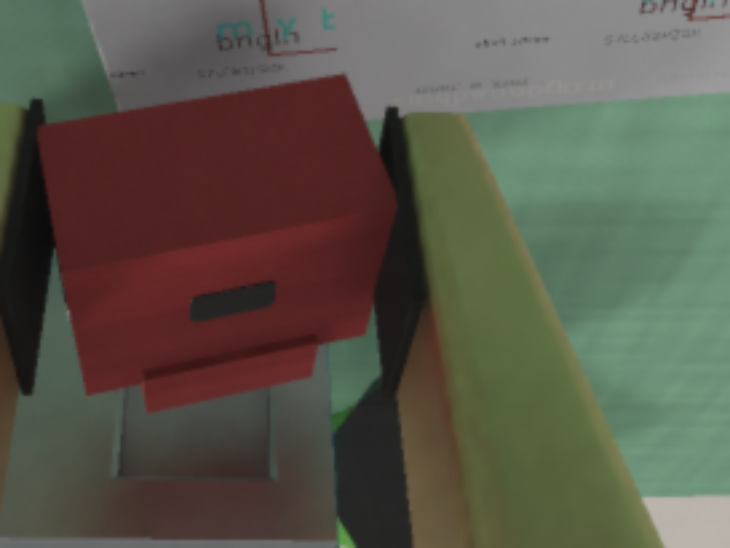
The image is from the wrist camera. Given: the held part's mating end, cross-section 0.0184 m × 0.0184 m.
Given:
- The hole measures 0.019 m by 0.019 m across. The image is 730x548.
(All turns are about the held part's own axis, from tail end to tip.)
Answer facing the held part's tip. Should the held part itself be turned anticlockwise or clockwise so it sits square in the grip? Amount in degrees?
14 degrees anticlockwise
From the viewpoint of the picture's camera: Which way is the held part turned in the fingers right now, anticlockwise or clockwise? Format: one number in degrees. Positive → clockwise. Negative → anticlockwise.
-14
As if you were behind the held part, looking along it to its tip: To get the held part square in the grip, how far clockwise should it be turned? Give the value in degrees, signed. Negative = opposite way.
+14
